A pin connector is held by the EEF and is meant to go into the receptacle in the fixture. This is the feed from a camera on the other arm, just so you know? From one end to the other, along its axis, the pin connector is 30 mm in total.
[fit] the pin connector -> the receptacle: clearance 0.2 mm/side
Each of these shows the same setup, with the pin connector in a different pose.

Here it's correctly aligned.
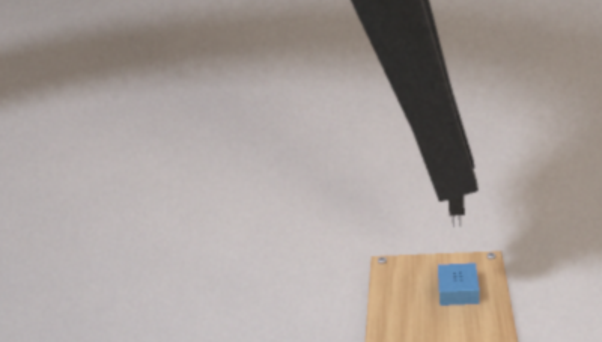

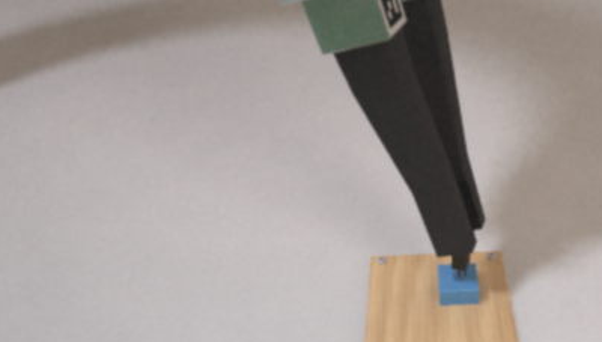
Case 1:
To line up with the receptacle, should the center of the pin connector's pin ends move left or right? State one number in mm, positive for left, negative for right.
1.5
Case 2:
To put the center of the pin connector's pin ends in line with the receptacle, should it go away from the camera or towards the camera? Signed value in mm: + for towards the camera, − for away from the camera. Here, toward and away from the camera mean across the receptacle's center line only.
-0.5
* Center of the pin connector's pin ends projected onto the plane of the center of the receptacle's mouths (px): [461, 277]

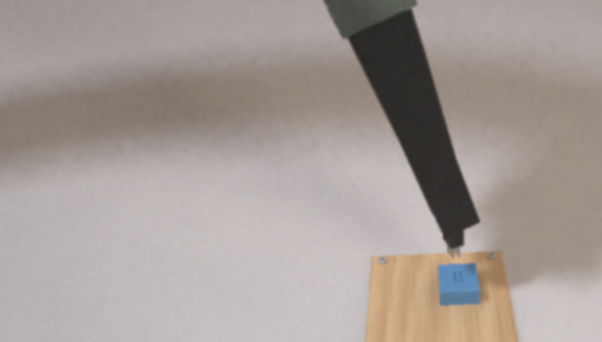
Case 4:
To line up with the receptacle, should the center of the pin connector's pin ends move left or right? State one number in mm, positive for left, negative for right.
-1.5
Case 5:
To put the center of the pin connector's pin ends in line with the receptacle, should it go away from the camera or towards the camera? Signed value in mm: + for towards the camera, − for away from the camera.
-0.8
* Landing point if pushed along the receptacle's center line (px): [454, 277]

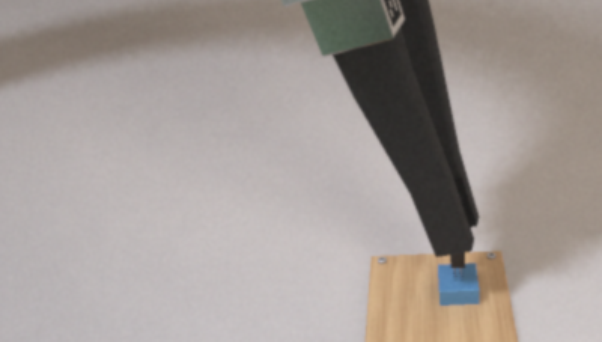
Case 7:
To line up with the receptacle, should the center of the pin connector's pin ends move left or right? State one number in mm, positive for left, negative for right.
0.0
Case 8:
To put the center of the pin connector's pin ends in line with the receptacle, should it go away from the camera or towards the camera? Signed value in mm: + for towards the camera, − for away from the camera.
0.0
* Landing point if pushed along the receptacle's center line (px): [457, 276]

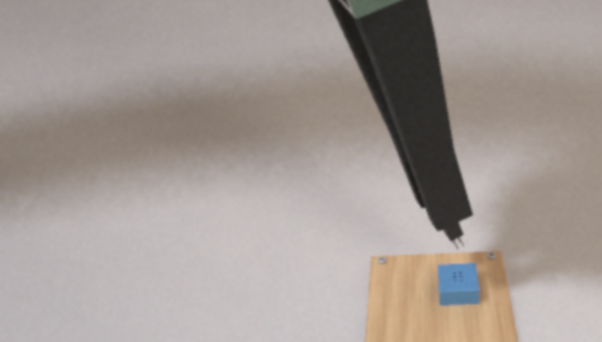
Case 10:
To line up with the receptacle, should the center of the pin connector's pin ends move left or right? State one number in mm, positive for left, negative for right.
0.4
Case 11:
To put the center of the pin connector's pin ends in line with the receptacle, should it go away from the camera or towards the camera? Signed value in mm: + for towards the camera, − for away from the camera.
-1.1
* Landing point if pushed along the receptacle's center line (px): [459, 277]

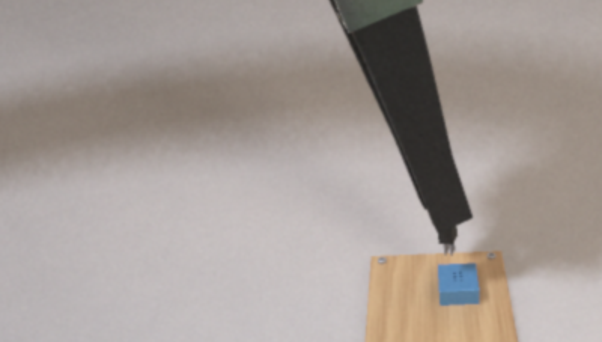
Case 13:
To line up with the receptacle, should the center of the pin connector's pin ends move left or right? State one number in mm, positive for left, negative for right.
-3.1
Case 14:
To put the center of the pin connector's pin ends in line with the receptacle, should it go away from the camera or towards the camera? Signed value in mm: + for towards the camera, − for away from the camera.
1.6
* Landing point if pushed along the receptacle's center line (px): [450, 274]

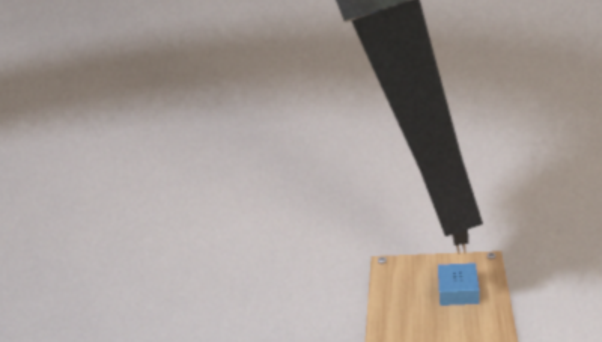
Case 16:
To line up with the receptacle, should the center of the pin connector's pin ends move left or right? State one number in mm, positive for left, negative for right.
1.5
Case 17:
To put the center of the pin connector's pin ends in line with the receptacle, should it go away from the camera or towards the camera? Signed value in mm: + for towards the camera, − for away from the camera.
-1.4
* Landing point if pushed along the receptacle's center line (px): [461, 278]

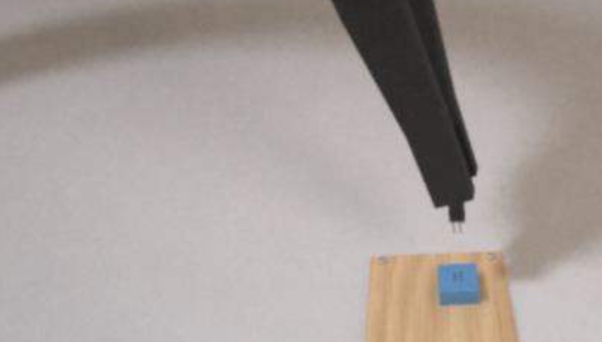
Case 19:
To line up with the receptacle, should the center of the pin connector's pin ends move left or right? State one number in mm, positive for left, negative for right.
0.0
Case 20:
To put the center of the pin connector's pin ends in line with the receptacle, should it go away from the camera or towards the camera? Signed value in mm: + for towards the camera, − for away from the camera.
0.1
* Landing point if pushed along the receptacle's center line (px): [457, 276]
